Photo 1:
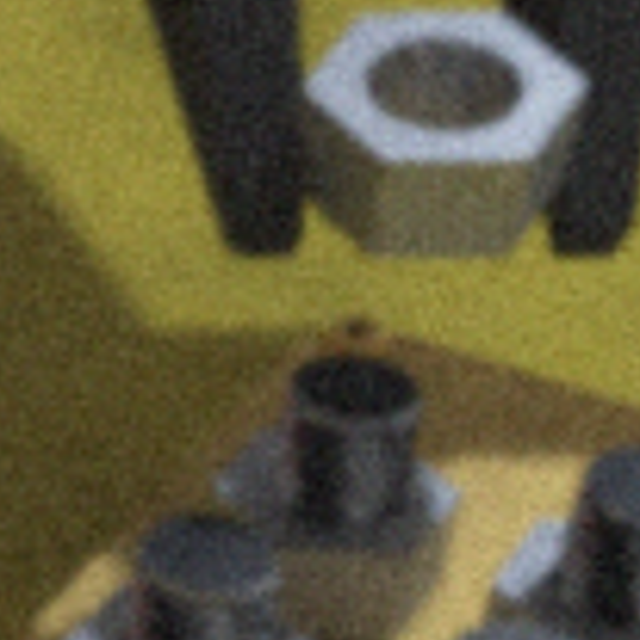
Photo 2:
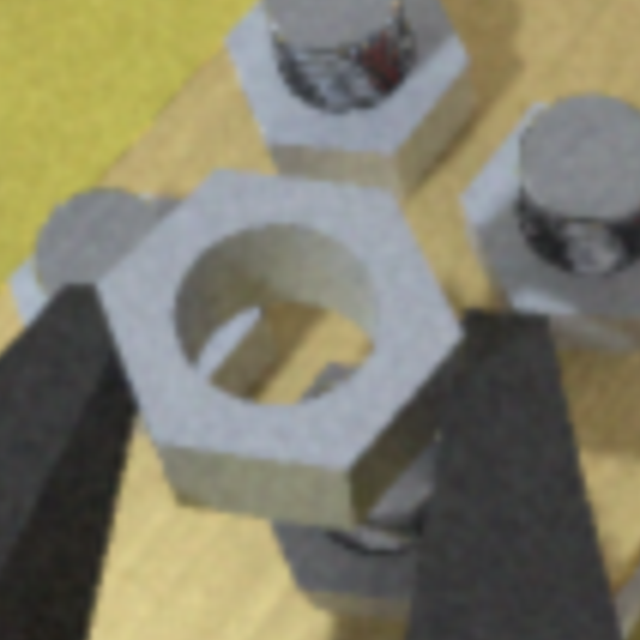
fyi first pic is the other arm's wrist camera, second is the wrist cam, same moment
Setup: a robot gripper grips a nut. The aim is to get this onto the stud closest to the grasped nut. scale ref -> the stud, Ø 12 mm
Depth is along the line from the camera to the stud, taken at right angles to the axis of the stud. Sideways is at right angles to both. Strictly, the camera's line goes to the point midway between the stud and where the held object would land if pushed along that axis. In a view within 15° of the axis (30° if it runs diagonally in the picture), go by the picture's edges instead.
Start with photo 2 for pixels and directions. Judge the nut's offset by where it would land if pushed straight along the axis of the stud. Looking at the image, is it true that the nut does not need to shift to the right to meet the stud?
No
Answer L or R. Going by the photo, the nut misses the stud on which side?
L
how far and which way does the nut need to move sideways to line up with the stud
2.9 mm right
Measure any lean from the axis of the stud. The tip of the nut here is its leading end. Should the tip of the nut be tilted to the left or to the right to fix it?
The tip should be tilted to the right.
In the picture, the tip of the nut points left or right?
left
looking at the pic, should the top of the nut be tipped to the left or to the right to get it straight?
left
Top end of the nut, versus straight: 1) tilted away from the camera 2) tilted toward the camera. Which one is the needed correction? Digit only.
2
